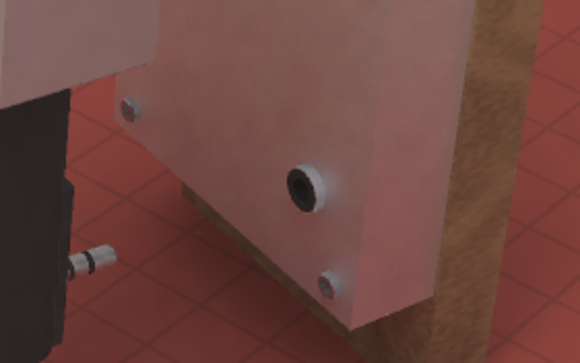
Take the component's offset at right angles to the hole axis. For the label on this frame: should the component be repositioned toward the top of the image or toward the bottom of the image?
Bottom

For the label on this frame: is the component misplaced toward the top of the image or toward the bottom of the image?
Top

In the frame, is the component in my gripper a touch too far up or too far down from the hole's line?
up
